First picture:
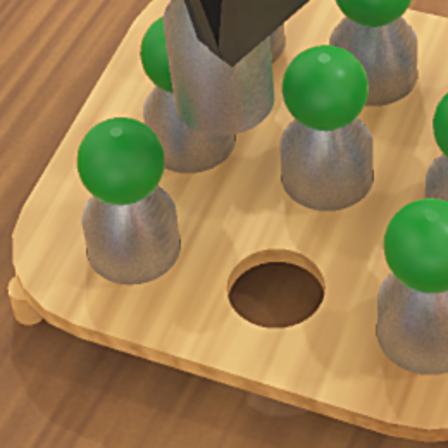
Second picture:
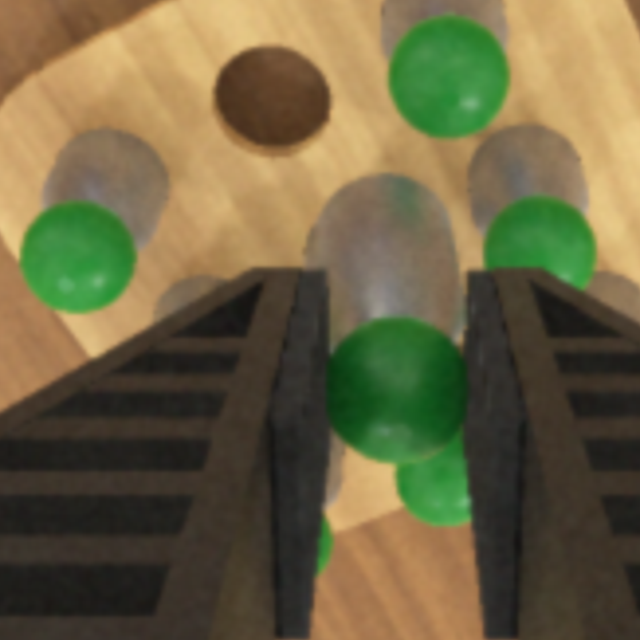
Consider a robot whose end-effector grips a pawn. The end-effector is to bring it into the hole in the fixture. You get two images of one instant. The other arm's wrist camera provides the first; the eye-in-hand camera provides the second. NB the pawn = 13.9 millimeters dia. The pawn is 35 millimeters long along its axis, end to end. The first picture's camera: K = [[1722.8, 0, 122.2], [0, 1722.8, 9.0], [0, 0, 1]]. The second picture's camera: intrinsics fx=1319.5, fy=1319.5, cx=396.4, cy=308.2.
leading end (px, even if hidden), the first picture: [225, 102]
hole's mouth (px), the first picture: [275, 287]
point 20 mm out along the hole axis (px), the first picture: [270, 198]
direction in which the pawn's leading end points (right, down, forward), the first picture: [0.12, 0.74, 0.66]
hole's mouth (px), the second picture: [271, 102]
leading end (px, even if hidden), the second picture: [383, 233]
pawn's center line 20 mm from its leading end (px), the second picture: [392, 336]
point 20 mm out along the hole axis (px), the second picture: [256, 173]
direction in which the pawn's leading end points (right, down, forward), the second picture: [-0.05, -0.51, 0.86]
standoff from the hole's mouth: 26.0 mm
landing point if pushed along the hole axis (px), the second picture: [385, 134]
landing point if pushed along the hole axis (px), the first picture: [234, 219]
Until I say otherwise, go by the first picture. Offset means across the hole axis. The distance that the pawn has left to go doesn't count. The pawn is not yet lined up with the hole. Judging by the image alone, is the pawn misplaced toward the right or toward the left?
Toward the left
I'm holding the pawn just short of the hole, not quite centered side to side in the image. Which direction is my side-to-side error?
Leftward.
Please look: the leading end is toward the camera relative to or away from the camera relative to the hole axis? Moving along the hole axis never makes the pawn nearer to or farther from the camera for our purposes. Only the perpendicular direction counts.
away
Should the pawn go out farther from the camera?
No
